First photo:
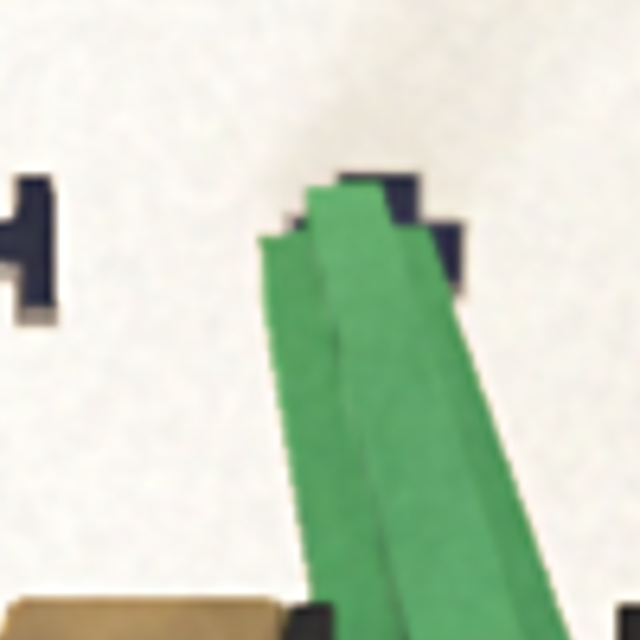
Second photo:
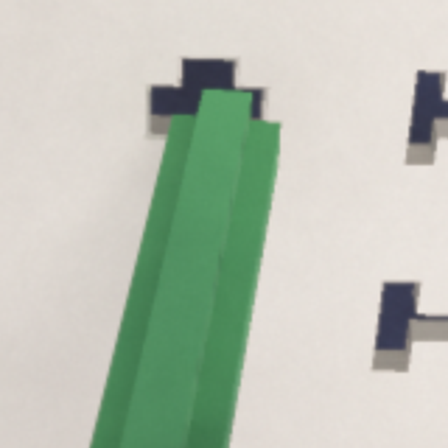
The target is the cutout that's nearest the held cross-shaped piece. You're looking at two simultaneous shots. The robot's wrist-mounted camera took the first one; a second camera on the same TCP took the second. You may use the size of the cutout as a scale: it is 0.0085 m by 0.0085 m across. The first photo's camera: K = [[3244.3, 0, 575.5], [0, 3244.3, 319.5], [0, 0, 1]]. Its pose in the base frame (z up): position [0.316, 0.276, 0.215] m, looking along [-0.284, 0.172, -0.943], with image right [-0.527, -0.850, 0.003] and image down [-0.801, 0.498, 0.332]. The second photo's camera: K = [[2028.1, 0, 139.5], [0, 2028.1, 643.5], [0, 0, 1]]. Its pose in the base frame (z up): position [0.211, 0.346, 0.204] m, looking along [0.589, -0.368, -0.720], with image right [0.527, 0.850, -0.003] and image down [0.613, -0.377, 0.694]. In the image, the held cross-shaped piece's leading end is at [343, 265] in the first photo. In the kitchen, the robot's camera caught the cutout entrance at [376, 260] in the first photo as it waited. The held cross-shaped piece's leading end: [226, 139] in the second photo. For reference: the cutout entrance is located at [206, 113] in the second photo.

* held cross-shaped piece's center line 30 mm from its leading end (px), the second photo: [173, 386]
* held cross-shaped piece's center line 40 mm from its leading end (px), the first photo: [426, 589]
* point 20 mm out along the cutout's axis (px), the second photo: [212, 261]
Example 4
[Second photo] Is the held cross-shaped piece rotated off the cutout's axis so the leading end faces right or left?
right
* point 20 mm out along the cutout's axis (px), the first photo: [350, 407]
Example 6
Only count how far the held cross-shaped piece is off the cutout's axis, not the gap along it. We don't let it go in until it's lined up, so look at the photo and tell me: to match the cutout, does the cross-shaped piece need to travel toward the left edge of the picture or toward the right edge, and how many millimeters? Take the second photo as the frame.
Toward the left edge, 1.4 mm
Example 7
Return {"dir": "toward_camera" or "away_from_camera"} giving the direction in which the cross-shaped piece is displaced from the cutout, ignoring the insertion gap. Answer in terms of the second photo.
{"dir": "away_from_camera"}
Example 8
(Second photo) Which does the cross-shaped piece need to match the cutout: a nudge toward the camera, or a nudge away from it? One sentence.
It needs a nudge toward the camera.
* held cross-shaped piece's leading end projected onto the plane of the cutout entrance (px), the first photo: [347, 247]
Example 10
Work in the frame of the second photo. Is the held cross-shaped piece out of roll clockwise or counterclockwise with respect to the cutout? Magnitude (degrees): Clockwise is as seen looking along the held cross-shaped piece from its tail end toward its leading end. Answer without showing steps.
counterclockwise, 1 deg
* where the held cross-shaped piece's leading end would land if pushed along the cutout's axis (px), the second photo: [225, 120]
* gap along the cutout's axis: 2.7 mm
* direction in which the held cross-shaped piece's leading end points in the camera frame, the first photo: [-0.14, -0.31, 0.94]
